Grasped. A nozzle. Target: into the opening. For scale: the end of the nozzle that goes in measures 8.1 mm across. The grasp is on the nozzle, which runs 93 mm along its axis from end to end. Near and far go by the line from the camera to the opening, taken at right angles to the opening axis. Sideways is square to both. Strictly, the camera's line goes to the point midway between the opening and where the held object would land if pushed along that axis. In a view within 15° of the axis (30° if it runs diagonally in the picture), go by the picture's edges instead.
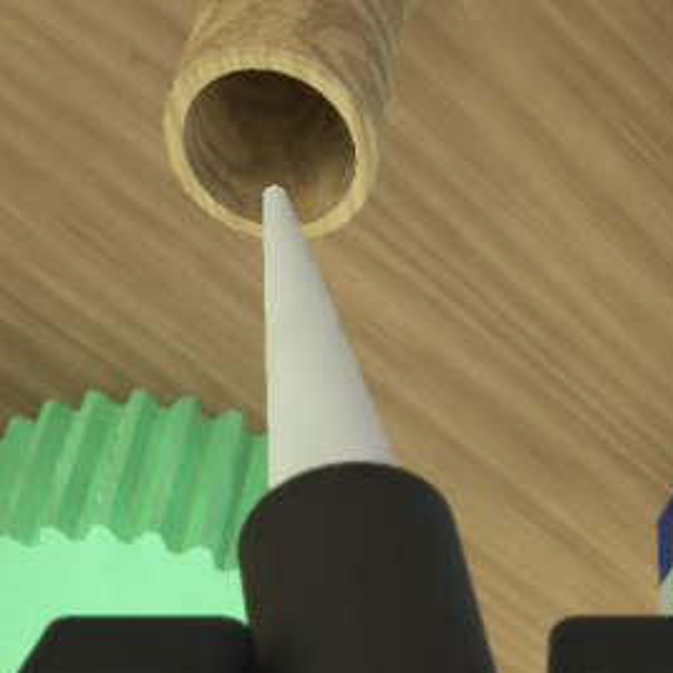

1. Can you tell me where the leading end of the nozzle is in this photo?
(275, 196)

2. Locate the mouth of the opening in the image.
(270, 151)

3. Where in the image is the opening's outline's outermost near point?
(289, 74)

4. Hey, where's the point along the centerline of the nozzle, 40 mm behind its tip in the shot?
(363, 616)

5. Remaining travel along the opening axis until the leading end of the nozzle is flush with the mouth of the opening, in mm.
6.8 mm

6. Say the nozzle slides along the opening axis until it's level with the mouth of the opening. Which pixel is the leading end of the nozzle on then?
(288, 142)

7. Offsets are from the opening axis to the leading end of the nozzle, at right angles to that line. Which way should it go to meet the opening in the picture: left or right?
Left

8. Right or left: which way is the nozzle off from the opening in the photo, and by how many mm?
Right, 1.1 mm

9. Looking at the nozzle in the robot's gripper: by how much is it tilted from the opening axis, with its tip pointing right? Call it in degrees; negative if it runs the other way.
-13.4

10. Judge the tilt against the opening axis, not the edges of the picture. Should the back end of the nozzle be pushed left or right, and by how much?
Left, 13.4°

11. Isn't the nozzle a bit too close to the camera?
Yes
